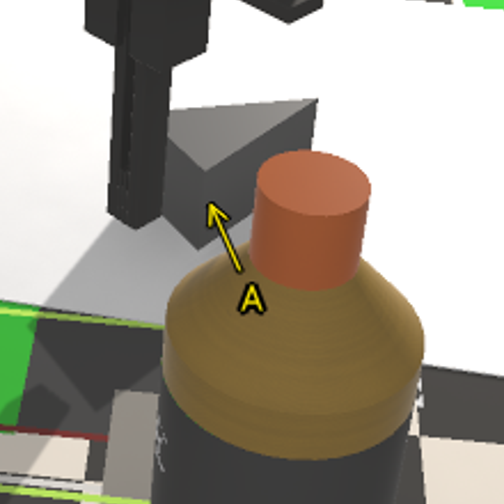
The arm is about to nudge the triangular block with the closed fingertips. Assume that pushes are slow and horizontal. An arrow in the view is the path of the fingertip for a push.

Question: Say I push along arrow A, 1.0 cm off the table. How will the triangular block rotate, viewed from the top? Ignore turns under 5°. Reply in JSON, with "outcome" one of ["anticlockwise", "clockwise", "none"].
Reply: {"outcome": "clockwise"}
